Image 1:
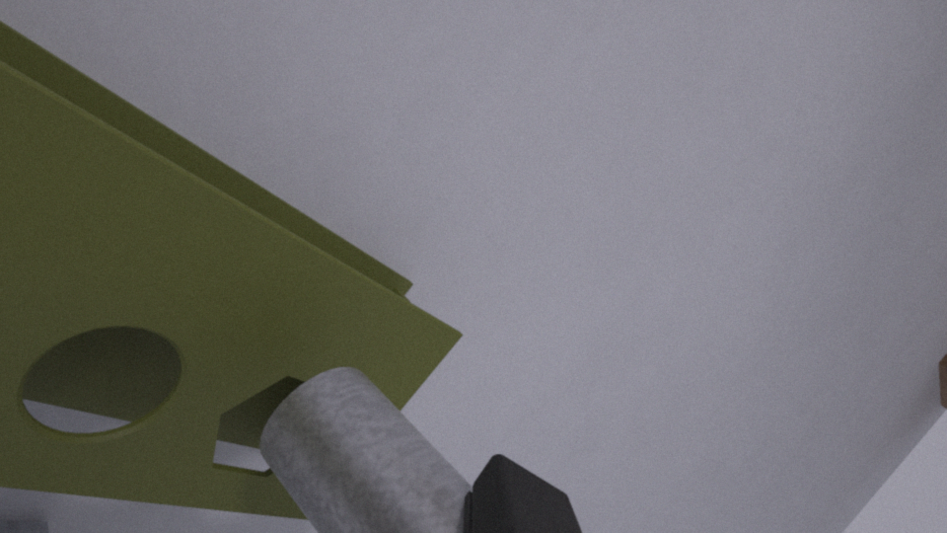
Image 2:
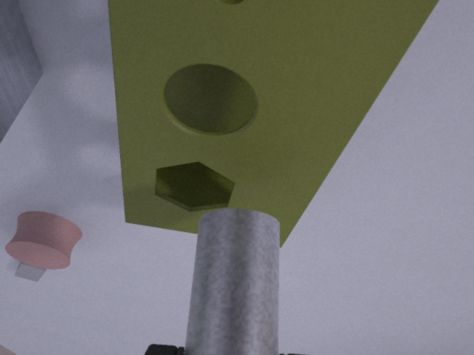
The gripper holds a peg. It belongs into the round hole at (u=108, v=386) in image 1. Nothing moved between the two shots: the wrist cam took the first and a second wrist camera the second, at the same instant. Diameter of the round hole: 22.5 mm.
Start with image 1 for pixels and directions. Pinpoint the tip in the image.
[317, 416]
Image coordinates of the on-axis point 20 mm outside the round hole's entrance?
[132, 475]
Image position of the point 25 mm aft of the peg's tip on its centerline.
[403, 519]
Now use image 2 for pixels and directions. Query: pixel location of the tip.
[239, 224]
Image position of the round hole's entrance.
[208, 105]
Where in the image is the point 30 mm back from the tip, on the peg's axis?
[232, 341]
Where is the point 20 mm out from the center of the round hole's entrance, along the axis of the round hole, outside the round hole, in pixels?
[197, 169]
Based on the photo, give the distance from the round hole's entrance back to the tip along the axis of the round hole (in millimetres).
15 mm
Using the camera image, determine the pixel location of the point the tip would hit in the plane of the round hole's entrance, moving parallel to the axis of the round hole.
[243, 180]
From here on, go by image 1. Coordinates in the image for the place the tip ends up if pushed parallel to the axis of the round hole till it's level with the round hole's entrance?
[286, 365]
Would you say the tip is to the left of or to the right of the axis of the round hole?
right
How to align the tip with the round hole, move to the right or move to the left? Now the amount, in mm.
left, 27 mm
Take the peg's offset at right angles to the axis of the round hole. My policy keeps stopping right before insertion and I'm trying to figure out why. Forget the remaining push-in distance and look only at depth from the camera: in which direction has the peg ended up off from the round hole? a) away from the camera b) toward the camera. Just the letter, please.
a
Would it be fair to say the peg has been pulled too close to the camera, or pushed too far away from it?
pushed
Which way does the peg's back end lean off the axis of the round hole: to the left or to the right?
right
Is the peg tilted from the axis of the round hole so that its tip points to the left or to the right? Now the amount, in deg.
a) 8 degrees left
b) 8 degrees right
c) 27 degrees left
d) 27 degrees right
a
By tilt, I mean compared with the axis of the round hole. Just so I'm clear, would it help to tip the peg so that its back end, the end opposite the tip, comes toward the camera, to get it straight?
Yes
